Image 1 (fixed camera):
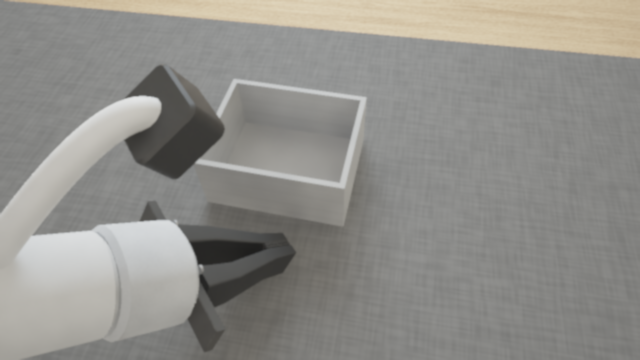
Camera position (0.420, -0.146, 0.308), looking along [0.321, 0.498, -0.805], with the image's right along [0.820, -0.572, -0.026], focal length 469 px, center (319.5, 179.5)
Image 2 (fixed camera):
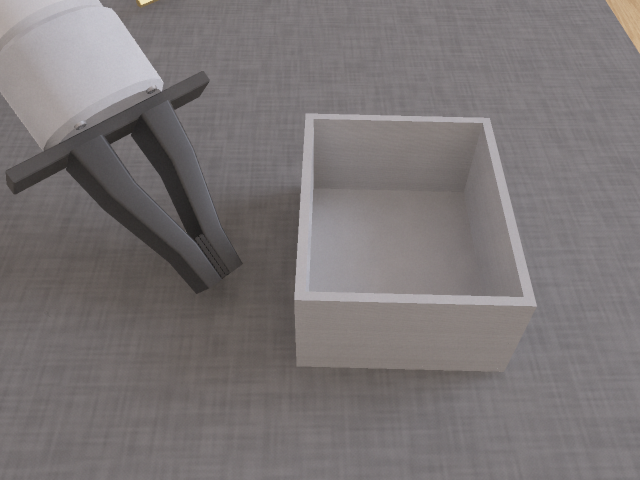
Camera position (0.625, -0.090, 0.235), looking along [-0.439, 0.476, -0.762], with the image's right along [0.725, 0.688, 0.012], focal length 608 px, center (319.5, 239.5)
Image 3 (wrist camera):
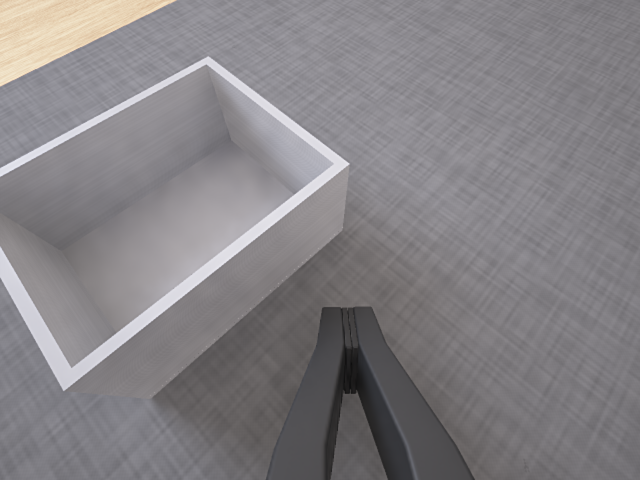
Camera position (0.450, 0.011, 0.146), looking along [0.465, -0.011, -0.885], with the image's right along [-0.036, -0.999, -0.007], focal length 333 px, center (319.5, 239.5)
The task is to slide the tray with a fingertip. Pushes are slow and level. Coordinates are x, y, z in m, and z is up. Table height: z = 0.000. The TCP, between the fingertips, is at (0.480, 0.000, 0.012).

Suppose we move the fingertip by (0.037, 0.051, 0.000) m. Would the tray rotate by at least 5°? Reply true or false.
false

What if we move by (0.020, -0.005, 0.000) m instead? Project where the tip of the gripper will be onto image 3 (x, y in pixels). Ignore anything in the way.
(354, 281)

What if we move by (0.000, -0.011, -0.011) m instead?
(370, 334)

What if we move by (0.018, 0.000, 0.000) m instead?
(343, 287)
